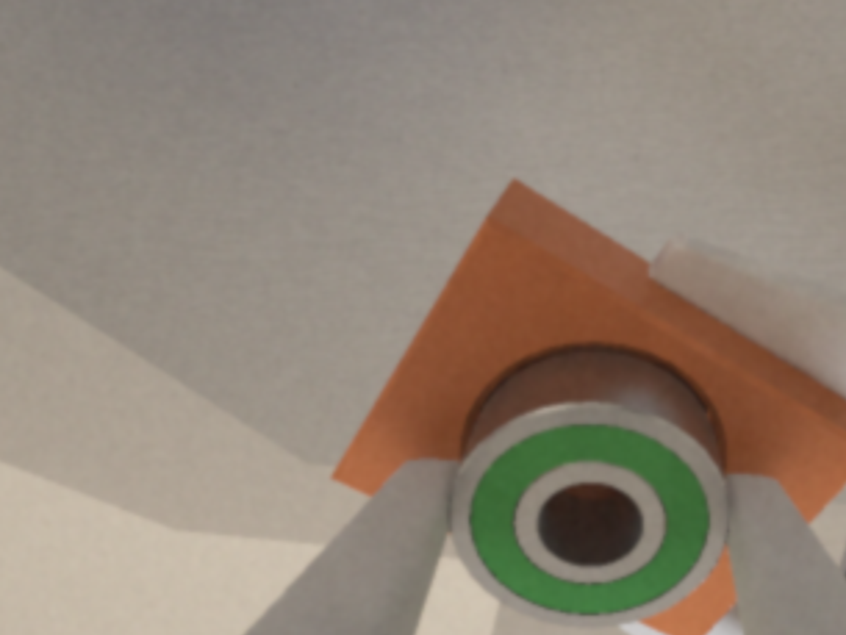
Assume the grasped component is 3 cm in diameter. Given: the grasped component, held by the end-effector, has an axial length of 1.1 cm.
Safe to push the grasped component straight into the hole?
Yes. It's lined up and straight, so slide it straight in.
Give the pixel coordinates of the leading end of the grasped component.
(594, 462)
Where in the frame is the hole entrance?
(594, 461)
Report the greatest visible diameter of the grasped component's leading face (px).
247
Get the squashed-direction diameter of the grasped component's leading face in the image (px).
204
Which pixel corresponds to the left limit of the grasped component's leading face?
(470, 455)
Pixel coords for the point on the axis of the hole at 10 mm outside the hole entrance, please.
(591, 517)
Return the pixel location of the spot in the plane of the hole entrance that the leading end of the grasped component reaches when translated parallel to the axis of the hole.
(594, 461)
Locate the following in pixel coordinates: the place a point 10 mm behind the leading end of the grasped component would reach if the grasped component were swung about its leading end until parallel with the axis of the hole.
(590, 518)
